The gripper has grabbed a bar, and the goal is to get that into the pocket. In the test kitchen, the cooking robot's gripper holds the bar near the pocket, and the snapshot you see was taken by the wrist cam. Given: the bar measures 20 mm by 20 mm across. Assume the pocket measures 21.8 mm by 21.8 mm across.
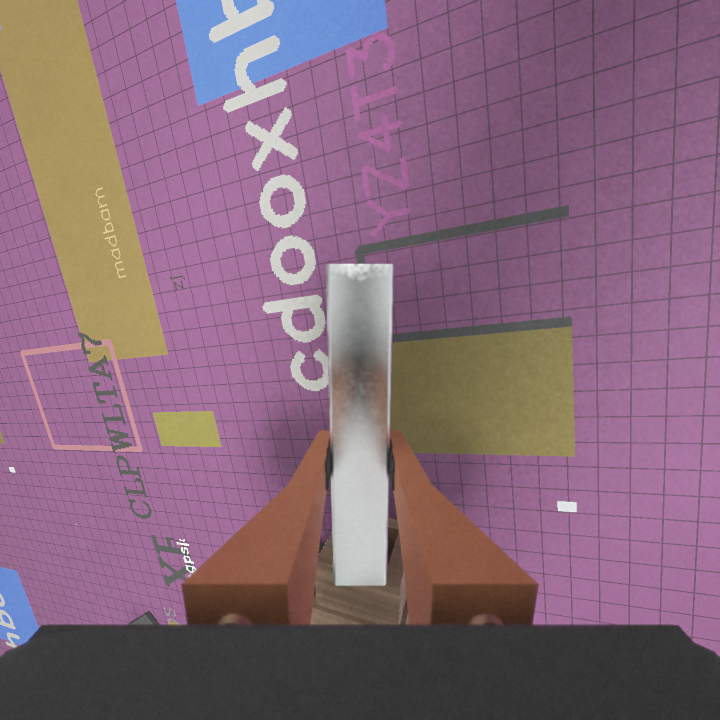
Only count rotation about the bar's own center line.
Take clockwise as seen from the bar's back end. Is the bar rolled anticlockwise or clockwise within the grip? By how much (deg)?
0.0 degrees

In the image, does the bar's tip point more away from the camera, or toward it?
away

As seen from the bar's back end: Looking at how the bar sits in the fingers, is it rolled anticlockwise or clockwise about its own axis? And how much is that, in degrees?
0.0 degrees
